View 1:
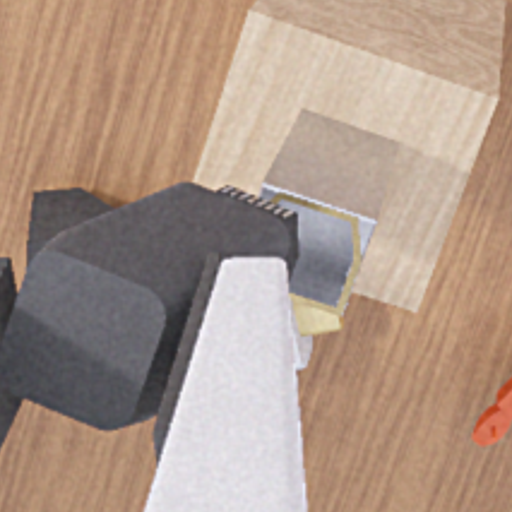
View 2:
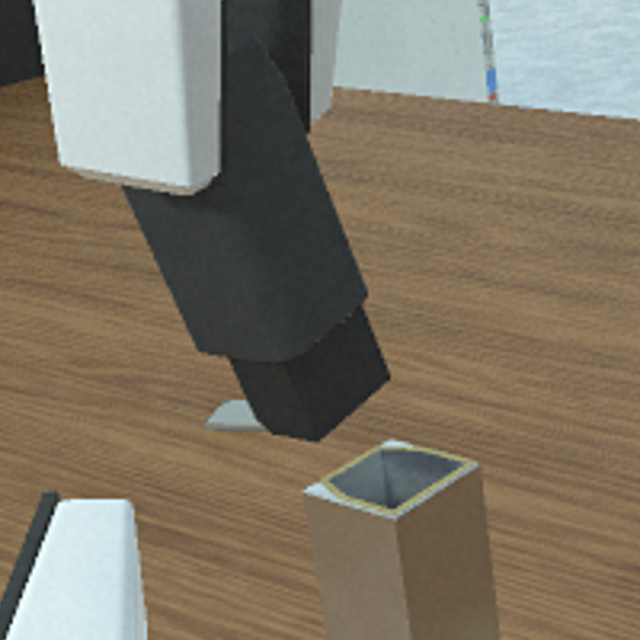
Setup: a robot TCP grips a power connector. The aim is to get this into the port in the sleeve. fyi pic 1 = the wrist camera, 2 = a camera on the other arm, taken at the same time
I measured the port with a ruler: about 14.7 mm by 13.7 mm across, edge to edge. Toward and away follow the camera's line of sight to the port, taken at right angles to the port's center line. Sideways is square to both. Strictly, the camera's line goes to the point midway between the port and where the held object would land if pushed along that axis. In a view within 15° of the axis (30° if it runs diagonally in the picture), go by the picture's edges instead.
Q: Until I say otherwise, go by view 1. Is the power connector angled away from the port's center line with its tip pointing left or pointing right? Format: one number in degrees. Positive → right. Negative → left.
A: +13
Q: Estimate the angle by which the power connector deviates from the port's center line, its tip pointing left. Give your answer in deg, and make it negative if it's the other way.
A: -13
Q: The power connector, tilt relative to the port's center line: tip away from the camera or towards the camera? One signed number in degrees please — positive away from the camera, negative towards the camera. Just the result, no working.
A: +4
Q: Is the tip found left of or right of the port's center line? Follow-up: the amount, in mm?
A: left, 7.4 mm
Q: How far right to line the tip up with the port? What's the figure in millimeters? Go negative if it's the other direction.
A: +7.4
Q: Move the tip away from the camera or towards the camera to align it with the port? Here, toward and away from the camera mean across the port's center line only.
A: away
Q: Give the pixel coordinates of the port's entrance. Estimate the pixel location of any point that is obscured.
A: [302, 252]
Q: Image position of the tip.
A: [247, 243]
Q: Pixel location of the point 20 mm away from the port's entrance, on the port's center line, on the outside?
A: [279, 308]
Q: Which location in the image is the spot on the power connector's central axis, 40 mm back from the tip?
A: [114, 321]
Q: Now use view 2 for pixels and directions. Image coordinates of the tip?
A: [318, 405]
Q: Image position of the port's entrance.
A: [392, 475]
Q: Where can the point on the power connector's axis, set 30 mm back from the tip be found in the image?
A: [230, 198]
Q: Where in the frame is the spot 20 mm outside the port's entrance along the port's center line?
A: [372, 336]
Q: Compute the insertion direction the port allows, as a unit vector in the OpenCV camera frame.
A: [0.06, 0.91, 0.41]
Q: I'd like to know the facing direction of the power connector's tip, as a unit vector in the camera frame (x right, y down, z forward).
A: [0.25, 0.83, 0.51]
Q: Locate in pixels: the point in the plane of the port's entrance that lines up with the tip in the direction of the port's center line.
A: [332, 490]
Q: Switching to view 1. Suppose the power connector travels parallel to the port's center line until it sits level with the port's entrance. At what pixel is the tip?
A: [263, 211]
